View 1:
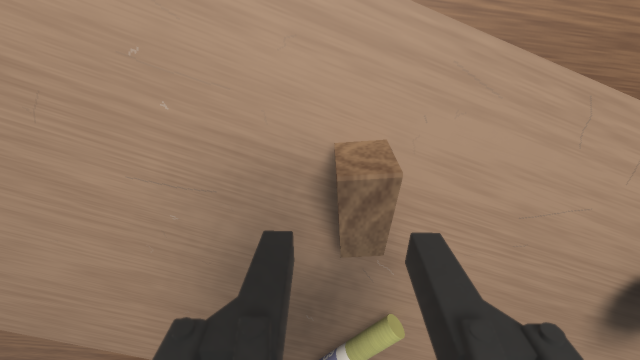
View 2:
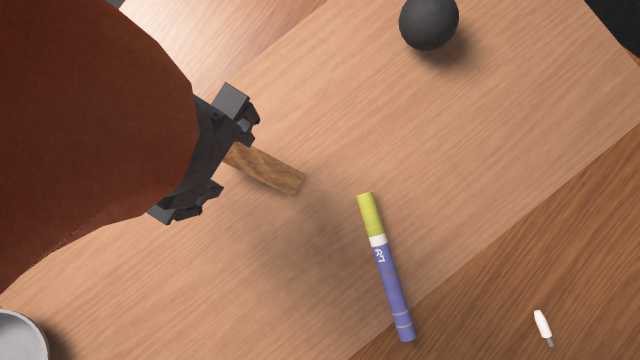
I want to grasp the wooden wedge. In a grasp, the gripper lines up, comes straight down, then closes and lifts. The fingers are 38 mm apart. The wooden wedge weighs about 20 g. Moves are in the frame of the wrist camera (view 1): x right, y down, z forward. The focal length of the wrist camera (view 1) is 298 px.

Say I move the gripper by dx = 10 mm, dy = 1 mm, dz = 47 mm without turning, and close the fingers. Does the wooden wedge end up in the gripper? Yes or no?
Yes

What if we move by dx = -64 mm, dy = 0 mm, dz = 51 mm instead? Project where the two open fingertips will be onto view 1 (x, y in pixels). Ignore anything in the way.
(176, 224) and (251, 225)

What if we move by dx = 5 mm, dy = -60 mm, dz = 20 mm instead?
(311, 87) and (406, 88)

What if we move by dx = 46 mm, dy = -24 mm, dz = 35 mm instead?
(402, 176) and (486, 177)
